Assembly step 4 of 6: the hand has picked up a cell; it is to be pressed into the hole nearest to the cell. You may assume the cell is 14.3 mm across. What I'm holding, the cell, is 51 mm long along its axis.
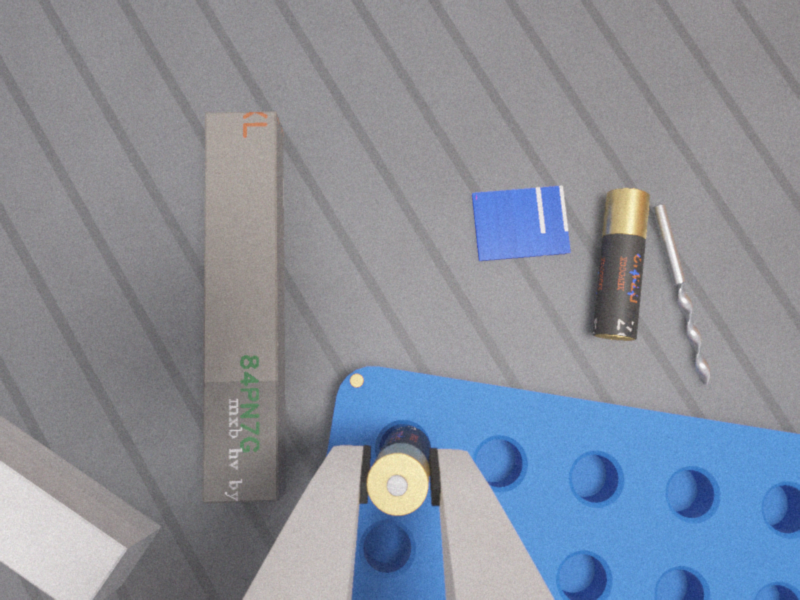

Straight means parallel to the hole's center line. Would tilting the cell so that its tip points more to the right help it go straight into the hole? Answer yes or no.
no

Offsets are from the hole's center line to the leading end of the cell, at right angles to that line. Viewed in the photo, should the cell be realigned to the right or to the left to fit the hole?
Left

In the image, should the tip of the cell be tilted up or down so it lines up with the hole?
down

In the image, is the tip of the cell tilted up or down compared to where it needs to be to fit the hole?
up

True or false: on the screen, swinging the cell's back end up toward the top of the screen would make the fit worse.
False
